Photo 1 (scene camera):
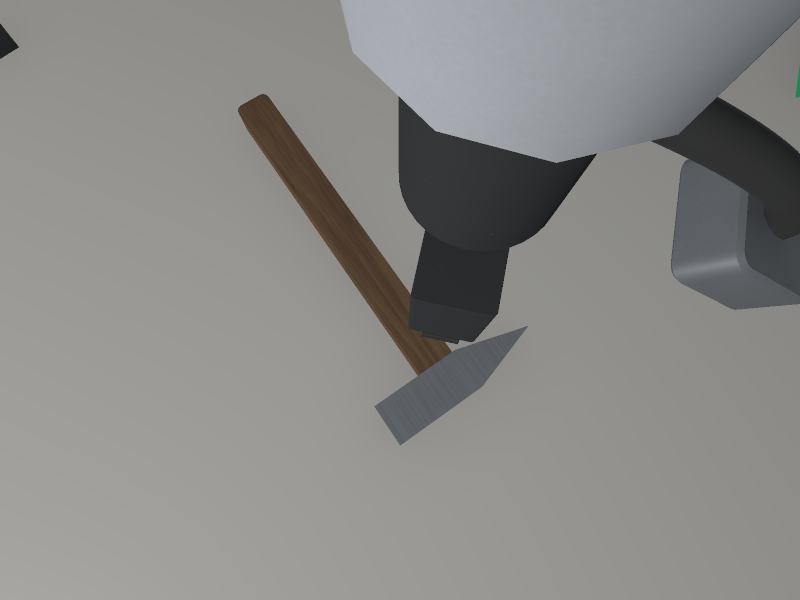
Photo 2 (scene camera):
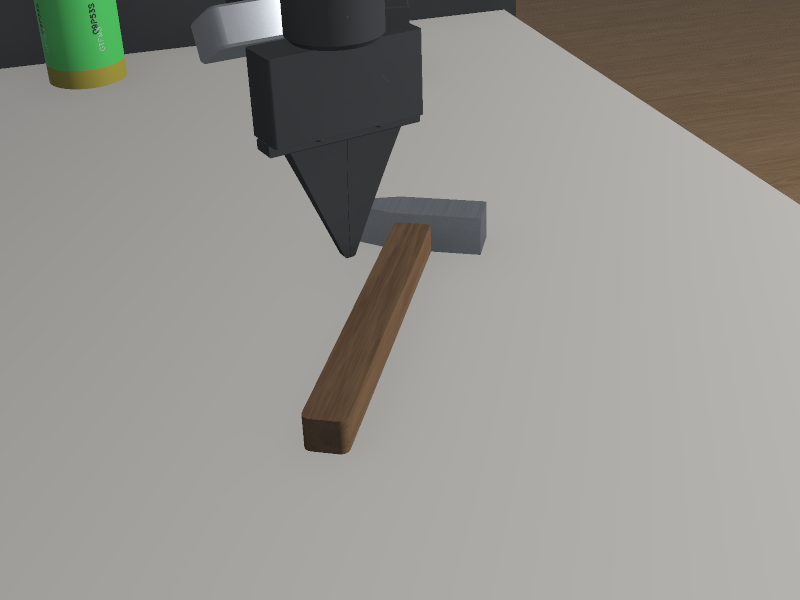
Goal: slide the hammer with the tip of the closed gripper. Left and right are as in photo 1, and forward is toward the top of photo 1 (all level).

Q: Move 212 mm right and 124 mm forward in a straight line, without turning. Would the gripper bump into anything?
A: No
